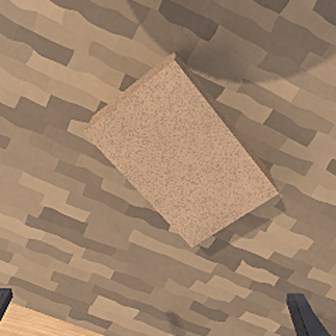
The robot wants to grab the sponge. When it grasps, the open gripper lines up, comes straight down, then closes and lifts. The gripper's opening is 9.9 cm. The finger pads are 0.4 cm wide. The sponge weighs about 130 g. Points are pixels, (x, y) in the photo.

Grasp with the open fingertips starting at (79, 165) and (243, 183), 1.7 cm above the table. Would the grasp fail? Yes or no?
Yes
